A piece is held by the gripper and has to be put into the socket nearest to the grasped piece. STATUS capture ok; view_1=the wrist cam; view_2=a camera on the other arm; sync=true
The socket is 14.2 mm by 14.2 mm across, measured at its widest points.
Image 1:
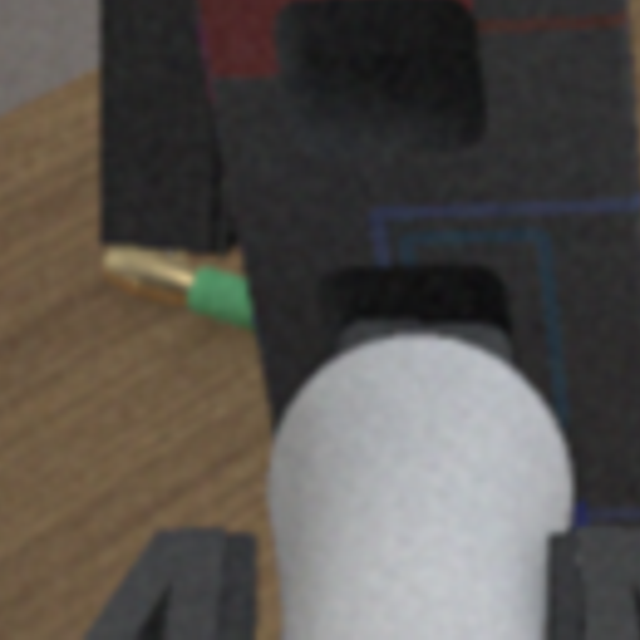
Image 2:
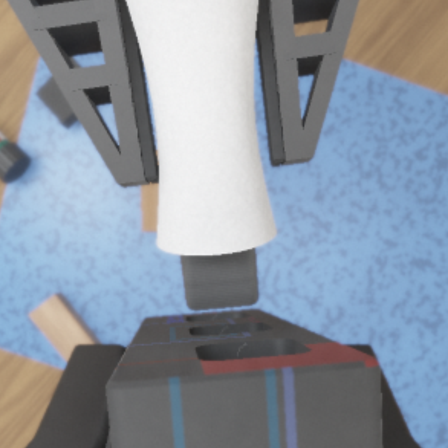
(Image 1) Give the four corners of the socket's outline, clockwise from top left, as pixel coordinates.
(310, 267), (504, 261), (520, 402), (334, 406)

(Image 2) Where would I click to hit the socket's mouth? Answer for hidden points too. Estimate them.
(229, 328)

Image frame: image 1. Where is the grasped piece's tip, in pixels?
(423, 401)

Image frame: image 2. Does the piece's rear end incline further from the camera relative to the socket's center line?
no

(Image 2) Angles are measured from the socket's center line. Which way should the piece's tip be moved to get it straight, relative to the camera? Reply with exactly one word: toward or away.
toward

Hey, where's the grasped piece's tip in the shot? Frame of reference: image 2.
(222, 295)

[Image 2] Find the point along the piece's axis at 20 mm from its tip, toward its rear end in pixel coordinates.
(211, 179)

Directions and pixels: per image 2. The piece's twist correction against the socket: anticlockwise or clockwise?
The twist correction is anticlockwise.

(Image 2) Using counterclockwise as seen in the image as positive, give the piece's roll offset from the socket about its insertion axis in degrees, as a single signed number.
-6

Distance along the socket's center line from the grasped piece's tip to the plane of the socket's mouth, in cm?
0.59 cm

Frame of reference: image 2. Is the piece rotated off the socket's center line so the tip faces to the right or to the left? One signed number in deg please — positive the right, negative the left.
1

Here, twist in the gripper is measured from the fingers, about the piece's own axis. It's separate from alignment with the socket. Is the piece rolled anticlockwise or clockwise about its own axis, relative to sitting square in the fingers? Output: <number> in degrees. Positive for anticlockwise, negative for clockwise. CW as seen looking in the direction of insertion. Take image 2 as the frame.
-1

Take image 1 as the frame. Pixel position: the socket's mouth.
(417, 335)

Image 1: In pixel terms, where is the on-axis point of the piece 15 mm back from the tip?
(417, 530)

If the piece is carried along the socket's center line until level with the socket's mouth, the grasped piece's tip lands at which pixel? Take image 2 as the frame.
(224, 328)

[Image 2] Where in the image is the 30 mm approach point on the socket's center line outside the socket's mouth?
(217, 154)

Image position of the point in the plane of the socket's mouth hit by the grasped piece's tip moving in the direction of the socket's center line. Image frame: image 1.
(427, 336)

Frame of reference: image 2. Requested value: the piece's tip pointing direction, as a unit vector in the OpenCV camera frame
[0.09, 0.90, 0.43]

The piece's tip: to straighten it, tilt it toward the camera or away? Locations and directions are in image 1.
Toward, by 18°.
